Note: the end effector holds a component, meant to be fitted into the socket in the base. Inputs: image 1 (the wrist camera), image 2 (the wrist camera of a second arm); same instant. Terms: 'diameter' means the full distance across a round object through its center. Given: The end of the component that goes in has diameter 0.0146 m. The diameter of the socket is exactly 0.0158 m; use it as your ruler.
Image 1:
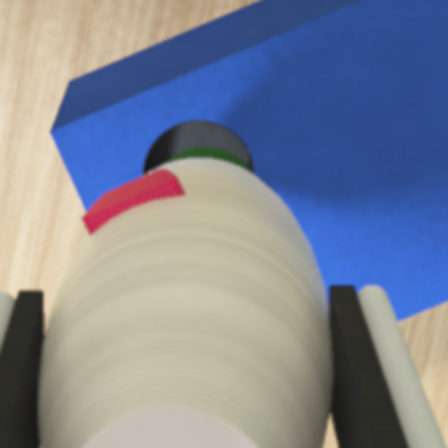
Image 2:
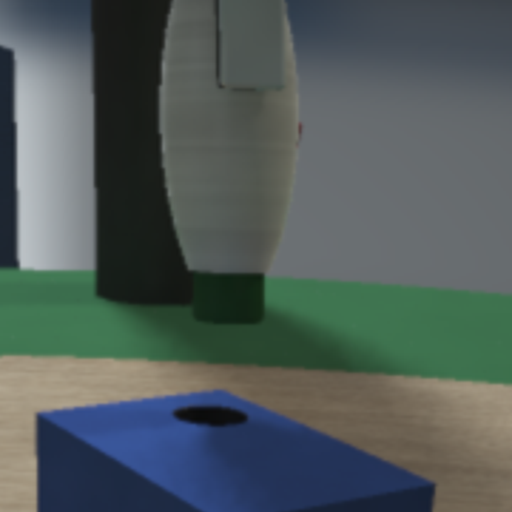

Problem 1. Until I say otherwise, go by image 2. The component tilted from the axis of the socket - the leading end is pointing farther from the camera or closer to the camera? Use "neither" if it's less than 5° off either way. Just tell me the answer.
neither
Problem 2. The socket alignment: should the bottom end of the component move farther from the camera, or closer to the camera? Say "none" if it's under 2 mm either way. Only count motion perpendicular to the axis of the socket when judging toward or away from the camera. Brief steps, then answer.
Image 2: leading end at (228,320), socket at (210,415)
Image 1: leading end at (205,200), socket at (198,174)
Let g be the gap along the axis, d the offset away from image 2's camera, and s the offset to the right in image 2
s ≈ 2.8 mm
In image 2 it looks 19.7 mm out along the axis: 0.96 g + 0.27 d = 19.7
In image 1 it looks 0.8 mm across the axis (right is positive): -0.97 d + 0.25 s = 0.8
Solving: g = 20.5 mm, d = -0.1 mm
Final answer: none
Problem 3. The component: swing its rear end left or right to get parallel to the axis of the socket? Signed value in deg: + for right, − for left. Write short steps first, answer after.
Leading end at (228,320)
30 mm back along its center line: (229,173)
If it were straight, that would be at (231,173)
The difference has a component of 1.7 px left
At about 5.02 px/mm, that's 1.7 / 5.02 = 0.3 mm
Its rear end leans asin(0.3 / 30) = 1° that way, so its leading end points right
Final answer: +1
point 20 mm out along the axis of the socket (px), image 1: (200,219)
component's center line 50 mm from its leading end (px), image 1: (187,370)
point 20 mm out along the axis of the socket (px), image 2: (214,321)
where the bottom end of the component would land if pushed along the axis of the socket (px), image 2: (224,415)
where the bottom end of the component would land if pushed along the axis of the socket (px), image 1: (202,156)
